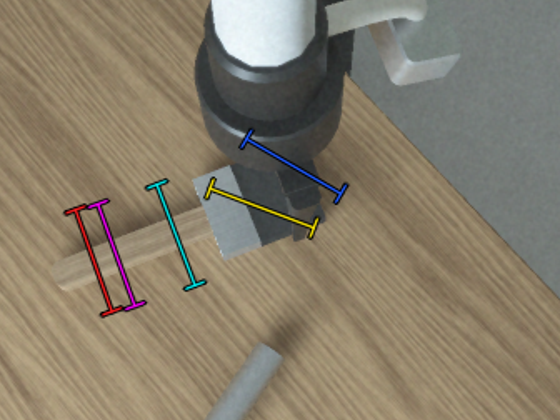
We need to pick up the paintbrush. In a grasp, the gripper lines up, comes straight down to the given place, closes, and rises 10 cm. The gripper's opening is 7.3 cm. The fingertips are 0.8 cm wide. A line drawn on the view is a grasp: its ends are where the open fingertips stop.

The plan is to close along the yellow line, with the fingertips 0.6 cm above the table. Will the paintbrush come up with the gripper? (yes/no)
no
